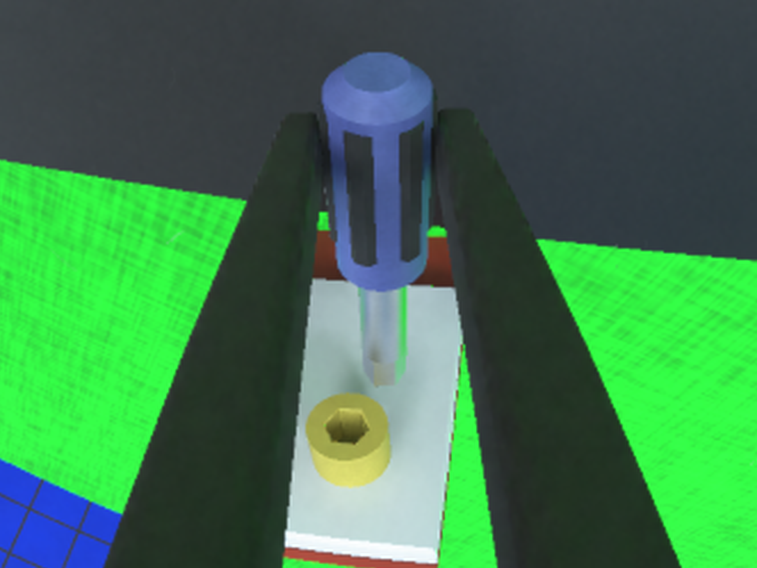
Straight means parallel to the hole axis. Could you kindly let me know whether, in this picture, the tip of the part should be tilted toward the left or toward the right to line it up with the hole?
The tip should be tilted toward the right.
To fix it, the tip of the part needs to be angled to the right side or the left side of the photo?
It needs to be angled to the right side.
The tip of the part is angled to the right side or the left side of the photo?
It is angled to the left side.
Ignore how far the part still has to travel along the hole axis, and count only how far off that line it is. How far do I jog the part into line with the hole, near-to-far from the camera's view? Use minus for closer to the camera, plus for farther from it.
-8 mm
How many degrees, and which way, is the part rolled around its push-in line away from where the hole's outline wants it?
9° counterclockwise.
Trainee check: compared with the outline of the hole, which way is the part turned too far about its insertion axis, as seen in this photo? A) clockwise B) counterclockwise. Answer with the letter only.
B
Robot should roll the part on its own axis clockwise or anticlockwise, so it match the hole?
clockwise
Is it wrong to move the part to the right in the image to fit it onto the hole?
Yes
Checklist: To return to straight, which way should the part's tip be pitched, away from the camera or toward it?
The tip should be pitched 6° toward the camera.
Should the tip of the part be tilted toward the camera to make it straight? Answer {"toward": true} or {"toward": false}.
{"toward": true}
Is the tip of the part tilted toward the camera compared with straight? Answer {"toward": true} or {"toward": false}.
{"toward": false}
